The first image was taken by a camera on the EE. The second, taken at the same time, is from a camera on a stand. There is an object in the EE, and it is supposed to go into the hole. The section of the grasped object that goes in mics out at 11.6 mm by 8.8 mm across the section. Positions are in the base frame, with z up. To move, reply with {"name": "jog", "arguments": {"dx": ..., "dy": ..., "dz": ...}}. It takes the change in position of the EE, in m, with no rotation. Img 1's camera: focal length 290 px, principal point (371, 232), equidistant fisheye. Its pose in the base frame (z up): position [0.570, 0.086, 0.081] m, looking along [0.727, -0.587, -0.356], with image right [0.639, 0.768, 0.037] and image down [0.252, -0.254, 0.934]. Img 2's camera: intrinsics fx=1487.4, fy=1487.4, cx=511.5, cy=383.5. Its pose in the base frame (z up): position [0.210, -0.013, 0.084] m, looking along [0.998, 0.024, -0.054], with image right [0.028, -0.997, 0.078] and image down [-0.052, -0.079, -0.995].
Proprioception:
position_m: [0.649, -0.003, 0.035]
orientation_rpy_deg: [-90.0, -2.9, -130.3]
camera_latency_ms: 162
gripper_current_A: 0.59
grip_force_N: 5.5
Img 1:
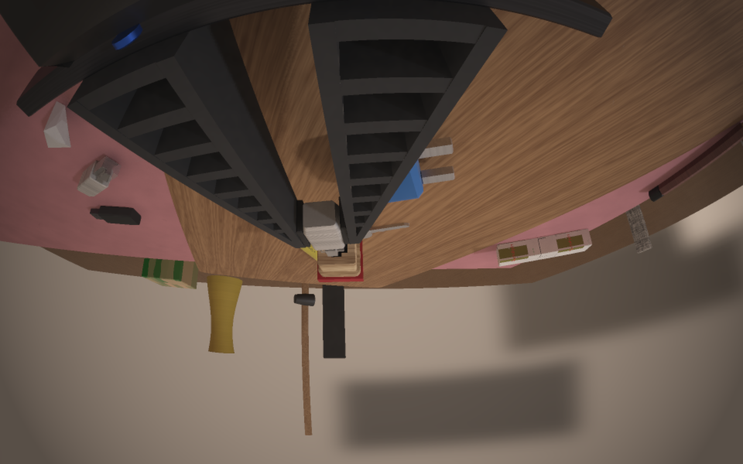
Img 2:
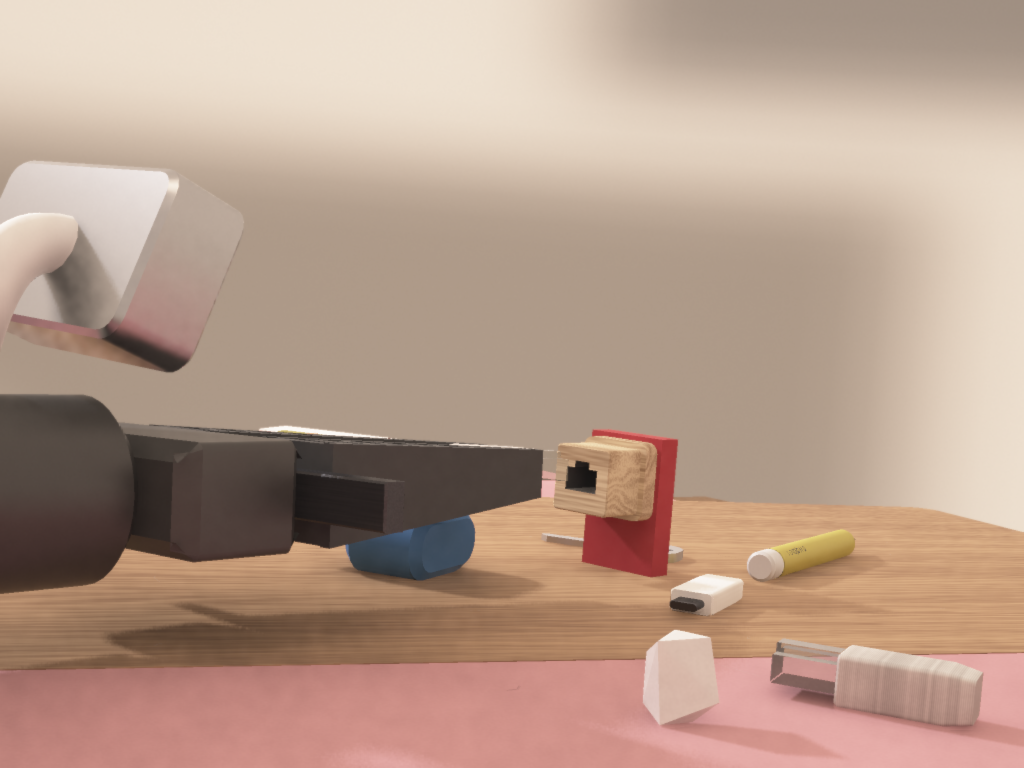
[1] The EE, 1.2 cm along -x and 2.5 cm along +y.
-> {"name": "jog", "arguments": {"dx": -0.012, "dy": 0.025, "dz": 0.000}}
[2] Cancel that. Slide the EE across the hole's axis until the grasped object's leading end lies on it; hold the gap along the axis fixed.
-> {"name": "jog", "arguments": {"dx": 0.000, "dy": 0.000, "dz": -0.004}}
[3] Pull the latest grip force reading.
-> 5.5 N
